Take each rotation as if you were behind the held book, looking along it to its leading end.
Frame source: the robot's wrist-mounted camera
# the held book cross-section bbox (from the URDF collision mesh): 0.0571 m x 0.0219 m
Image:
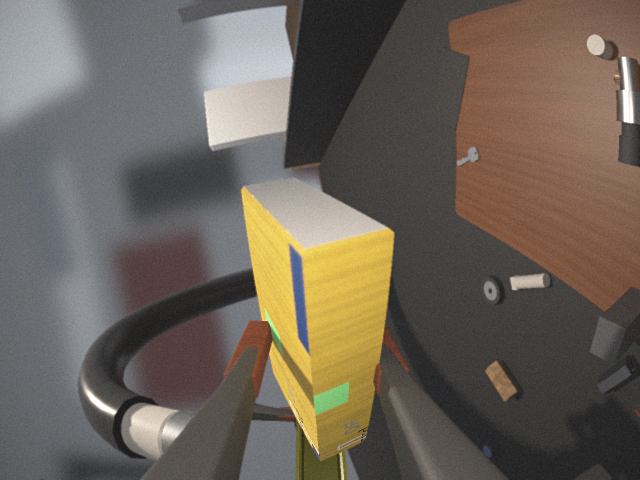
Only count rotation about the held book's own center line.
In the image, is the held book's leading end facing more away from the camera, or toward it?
away
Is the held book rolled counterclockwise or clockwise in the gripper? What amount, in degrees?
counterclockwise, 24 degrees
